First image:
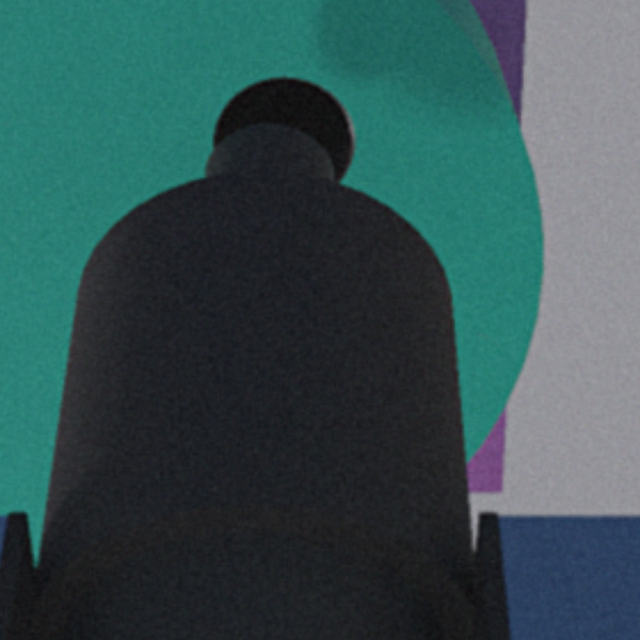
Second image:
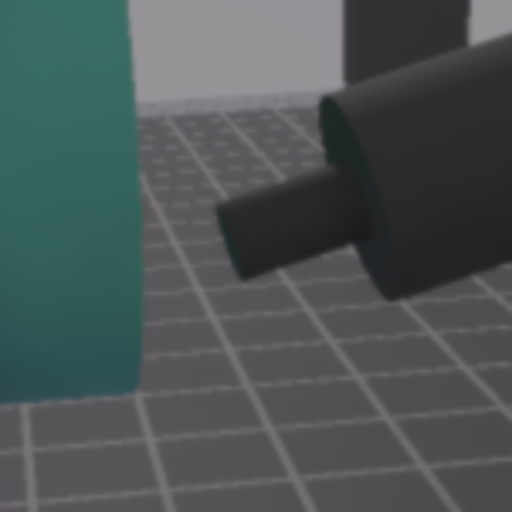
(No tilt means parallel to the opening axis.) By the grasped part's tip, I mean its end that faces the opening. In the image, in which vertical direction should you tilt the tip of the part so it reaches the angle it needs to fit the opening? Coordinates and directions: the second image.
Up
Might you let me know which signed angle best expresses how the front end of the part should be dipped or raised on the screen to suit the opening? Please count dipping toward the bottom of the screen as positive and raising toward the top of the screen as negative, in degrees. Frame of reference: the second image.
-14.3°
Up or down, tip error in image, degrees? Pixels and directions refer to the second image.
Down 14.3°
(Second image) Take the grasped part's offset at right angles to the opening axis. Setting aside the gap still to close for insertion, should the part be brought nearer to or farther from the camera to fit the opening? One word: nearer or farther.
nearer
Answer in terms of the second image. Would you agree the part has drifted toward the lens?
No
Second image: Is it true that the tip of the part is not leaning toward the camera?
Yes
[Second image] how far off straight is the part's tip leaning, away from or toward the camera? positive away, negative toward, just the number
+2.5°
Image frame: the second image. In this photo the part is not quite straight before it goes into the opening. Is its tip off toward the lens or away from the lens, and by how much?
Away from the lens, 2.5°
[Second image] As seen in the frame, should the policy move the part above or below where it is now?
Above
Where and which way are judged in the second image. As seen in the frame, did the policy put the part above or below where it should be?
Below
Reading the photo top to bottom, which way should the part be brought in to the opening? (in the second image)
Toward the top
